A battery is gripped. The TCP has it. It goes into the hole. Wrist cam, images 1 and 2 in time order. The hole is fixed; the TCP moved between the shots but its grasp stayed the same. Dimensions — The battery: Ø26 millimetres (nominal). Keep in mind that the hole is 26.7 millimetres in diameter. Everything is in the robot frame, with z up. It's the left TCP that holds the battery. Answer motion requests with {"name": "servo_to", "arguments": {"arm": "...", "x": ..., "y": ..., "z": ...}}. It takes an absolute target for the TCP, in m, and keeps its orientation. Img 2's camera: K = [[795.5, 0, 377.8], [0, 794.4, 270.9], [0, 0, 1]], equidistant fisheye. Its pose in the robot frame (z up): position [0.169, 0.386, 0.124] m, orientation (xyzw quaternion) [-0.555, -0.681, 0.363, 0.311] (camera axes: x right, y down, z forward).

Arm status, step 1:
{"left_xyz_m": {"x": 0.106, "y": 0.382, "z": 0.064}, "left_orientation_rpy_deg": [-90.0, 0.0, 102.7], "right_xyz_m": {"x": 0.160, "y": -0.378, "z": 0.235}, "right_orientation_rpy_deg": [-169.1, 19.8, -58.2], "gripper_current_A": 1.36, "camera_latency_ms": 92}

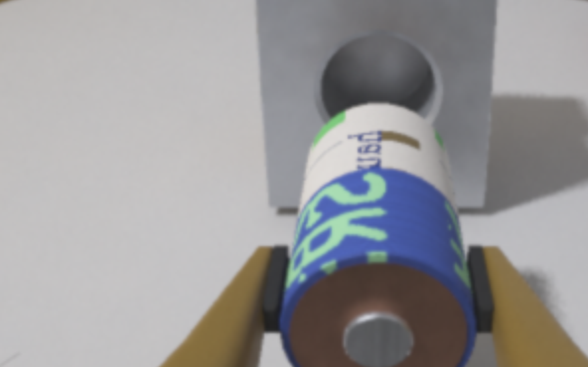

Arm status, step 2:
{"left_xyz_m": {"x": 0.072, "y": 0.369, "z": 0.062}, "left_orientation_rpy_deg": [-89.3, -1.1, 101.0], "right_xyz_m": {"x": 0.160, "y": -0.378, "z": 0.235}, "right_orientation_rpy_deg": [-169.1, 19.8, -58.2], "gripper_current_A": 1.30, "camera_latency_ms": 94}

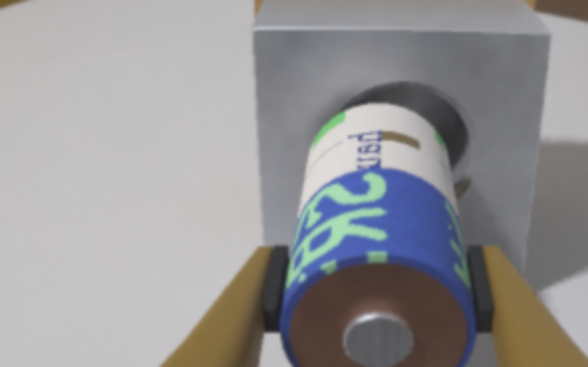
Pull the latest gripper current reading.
1.30 A
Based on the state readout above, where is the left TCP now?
{"x": 0.072, "y": 0.369, "z": 0.062}
